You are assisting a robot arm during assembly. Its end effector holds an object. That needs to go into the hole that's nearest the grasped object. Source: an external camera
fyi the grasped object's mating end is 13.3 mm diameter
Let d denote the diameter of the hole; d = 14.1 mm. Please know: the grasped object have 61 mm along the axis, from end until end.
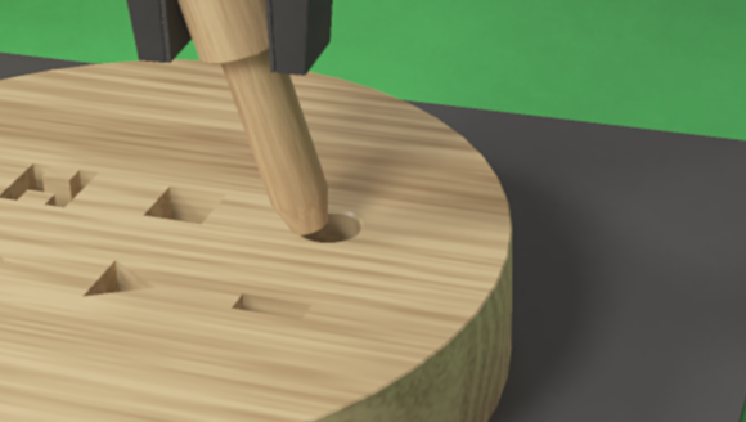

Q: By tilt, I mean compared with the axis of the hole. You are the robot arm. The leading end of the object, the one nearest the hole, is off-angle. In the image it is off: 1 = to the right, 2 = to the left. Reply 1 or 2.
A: 1
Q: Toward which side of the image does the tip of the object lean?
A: Right
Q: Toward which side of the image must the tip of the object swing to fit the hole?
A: Left
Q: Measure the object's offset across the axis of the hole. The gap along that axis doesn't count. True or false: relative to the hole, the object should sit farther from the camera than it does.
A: True
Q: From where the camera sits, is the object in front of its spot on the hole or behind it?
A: in front
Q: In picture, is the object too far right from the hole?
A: No
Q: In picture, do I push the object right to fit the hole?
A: Yes
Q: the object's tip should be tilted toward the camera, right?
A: no
